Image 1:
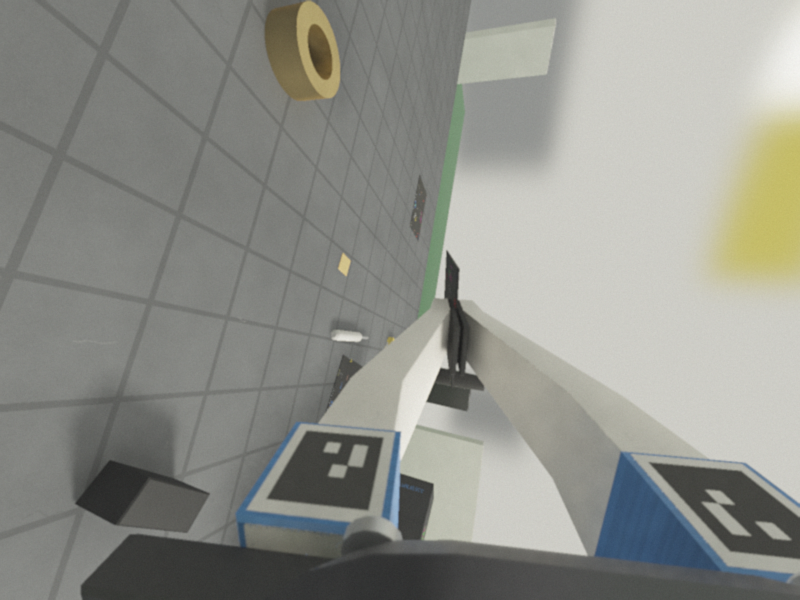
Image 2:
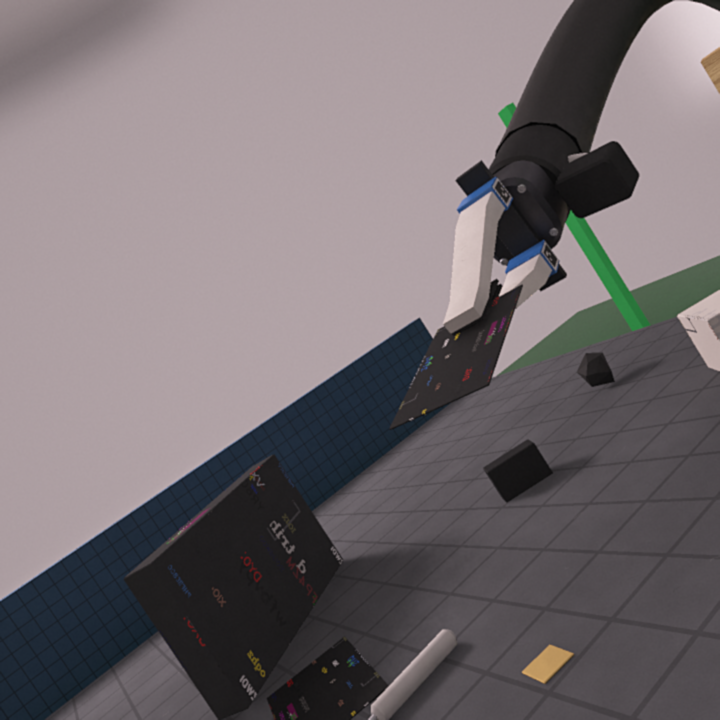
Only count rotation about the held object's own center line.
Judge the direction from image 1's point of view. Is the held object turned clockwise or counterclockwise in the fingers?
counterclockwise
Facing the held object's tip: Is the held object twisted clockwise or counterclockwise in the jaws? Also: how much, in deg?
clockwise, 2 degrees
